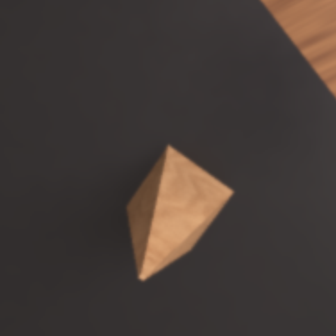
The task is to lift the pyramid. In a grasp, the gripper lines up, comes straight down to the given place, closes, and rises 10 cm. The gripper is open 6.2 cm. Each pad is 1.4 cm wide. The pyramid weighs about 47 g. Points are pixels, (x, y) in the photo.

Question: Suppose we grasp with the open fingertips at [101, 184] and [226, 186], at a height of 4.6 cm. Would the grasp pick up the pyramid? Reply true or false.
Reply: false
